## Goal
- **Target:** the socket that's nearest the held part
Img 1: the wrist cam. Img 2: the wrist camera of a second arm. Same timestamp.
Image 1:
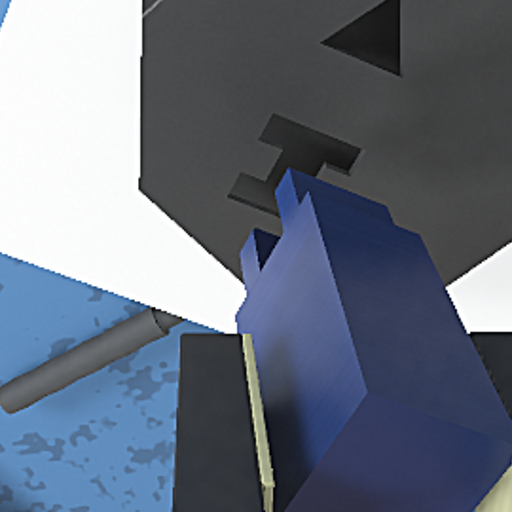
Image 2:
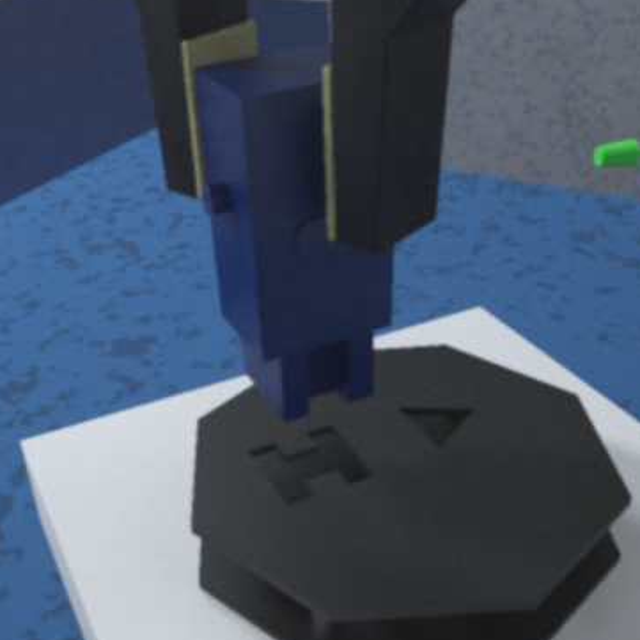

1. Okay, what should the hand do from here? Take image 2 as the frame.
It's lined up and straight, so push it straight in.
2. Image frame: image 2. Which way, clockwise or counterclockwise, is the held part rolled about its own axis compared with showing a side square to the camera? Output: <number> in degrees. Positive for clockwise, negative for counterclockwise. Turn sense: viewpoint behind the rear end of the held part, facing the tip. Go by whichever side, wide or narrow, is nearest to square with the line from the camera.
-24.6
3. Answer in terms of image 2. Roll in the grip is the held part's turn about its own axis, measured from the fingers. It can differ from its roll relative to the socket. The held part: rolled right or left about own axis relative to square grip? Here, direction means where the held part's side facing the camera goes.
Left
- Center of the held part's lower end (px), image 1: (311, 227)
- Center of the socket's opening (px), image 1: (295, 174)
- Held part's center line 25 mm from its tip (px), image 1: (333, 307)
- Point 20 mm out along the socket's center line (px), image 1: (309, 225)
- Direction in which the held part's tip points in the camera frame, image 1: [0.02, -0.46, 0.89]
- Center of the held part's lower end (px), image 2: (307, 386)
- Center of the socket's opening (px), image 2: (310, 463)
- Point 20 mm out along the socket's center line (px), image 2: (307, 387)
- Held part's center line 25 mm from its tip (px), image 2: (303, 279)
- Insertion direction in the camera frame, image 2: [0.06, 0.83, 0.55]
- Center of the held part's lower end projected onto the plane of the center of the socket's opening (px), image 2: (311, 463)
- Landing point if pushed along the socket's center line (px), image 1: (296, 174)
